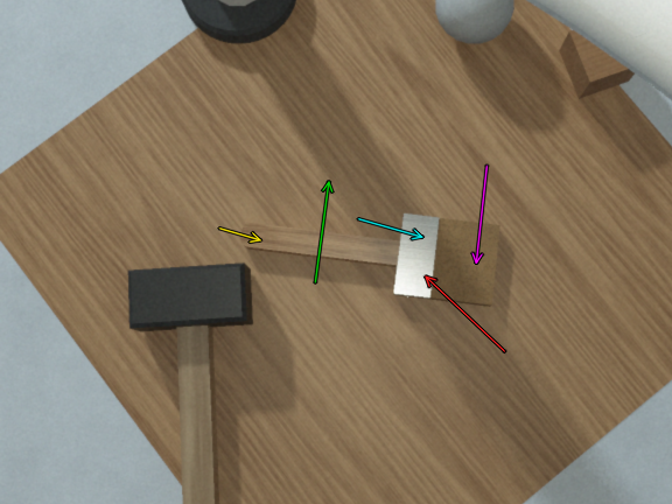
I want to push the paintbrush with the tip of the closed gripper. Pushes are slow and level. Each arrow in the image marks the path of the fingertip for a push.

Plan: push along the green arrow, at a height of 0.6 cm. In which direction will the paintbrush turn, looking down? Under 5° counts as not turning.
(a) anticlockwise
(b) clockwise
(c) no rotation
b

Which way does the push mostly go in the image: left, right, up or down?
up

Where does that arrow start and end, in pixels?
From [315, 282] to [328, 182]
